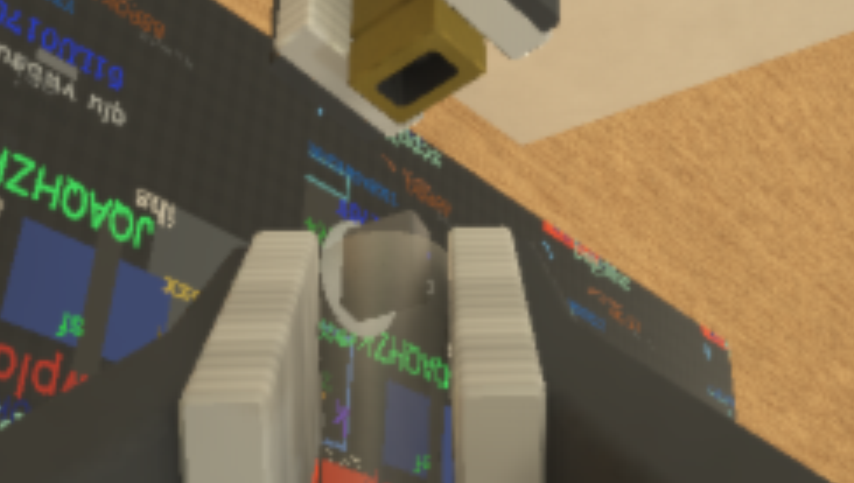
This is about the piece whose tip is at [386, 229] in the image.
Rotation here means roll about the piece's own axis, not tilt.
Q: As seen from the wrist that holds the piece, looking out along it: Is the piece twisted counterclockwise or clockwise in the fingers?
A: Counterclockwise
